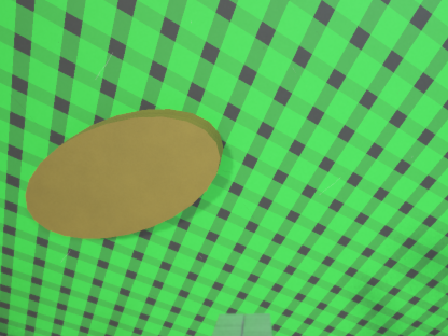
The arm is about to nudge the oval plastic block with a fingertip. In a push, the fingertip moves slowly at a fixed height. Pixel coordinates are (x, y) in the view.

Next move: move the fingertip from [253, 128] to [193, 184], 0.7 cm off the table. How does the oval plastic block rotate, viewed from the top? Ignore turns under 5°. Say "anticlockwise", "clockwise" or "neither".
clockwise
